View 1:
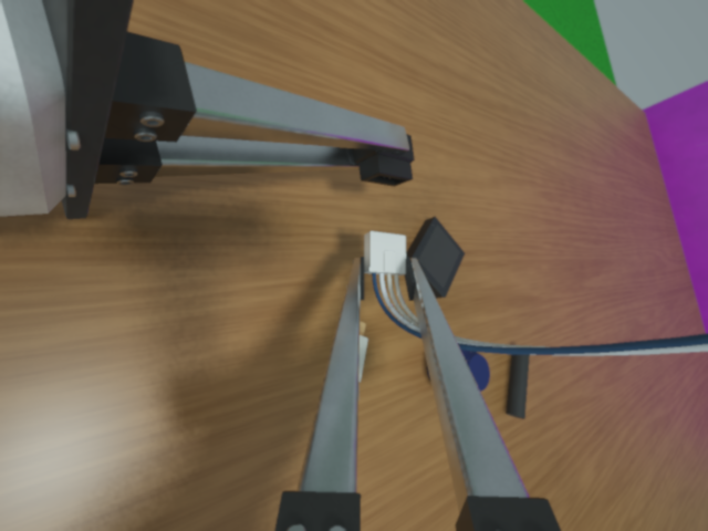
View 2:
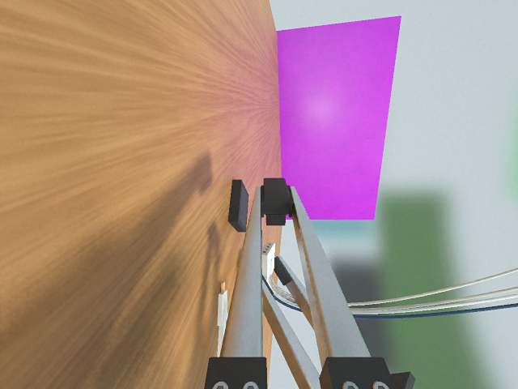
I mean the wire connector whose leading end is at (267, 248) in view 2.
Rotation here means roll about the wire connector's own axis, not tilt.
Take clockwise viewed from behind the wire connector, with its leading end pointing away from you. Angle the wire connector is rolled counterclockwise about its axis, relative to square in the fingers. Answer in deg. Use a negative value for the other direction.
-25.2
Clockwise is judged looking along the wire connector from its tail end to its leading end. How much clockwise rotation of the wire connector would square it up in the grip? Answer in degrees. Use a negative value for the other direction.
-25.2
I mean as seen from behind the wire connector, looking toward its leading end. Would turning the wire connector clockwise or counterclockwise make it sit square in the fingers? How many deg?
Counterclockwise, 25.2°
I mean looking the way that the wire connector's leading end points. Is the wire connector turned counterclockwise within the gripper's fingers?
No
